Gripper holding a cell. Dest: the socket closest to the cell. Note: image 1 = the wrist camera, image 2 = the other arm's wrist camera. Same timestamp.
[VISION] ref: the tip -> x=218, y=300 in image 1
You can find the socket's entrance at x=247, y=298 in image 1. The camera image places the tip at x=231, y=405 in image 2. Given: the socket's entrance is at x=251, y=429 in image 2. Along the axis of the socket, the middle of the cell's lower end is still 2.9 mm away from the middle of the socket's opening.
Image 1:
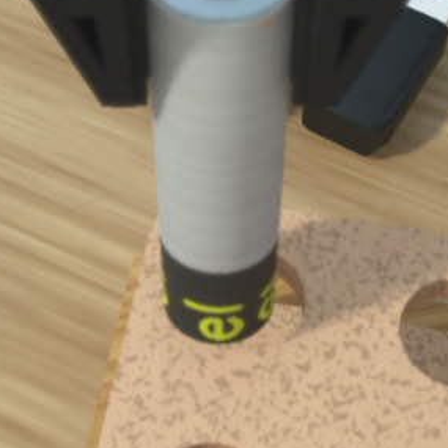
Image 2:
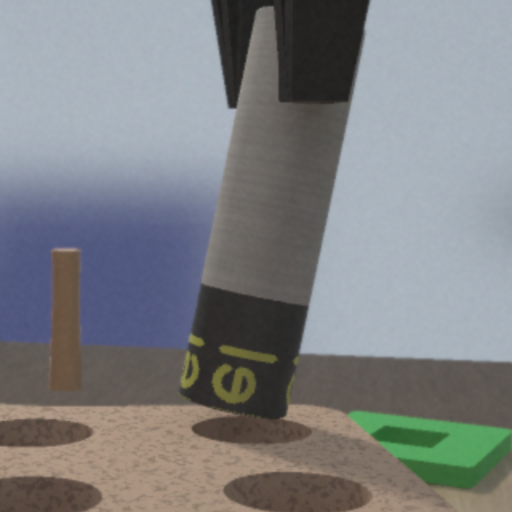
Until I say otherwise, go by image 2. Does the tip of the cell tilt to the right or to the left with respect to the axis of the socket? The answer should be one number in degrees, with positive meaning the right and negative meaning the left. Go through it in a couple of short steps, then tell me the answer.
Tip at x=231, y=405
30 mm back along its center line: x=268, y=228
If it were straight, that would be at x=234, y=225
The difference has a component of 33.6 px to the right
At about 6.09 px/mm, that's 33.6 / 6.09 = 5.5 mm
Its back end leans asin(5.5 / 30) = 11° that way, so its tip points to the left
=> -11
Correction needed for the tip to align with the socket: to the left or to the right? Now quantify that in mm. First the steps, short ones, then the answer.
Tip at x=231, y=405, socket at x=251, y=429
Gap along the axis ≈ 2.9 mm
Pushed straight in, it lands at x=231, y=423
Its miss has a component of 19.9 px to the left
Scale that way ≈ 6.1 px/mm
Offset = 19.9 / 6.1 = 3.3 mm
=> 3.3 mm right
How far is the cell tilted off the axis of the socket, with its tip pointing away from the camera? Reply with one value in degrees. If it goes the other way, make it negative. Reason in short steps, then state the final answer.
If it were straight, the cell would be seen about 78° from end-on
It's seen about 82° from end-on
Its back end leans 82 - 78 = 4° further from the camera, so its tip points nearer to the camera
=> -4
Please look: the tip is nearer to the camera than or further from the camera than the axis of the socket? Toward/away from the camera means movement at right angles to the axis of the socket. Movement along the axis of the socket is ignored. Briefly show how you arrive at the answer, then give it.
Image 2: tip at x=231, y=405, socket at x=251, y=429
Image 1: tip at x=218, y=300, socket at x=247, y=298
Let g be the gap along the axis, d the offset away from image 2's camera, and s the offset to the right in image 2
s ≈ -3.3 mm
In image 2 it looks 3.8 mm out along the axis: 0.97 g + 0.23 d = 3.8
In image 1 it looks -4.8 mm across the axis (right is positive): -0.96 d + 0.28 s = -4.8
Solving: g = 3.0 mm, d = 4.0 mm
=> further
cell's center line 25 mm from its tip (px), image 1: x=219, y=199
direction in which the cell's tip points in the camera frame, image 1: [0.00, 0.65, 0.76]
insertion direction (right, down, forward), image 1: [0.00, 0.49, 0.87]
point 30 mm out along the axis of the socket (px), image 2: x=254, y=245
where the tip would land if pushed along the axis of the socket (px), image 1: x=218, y=307
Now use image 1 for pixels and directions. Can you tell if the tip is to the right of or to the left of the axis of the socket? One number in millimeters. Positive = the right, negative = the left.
-4.8
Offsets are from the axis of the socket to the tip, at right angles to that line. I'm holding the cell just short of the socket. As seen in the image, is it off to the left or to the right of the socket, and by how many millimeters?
To the left, 4.8 mm
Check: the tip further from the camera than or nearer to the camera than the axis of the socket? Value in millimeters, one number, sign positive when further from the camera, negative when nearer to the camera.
-1.9
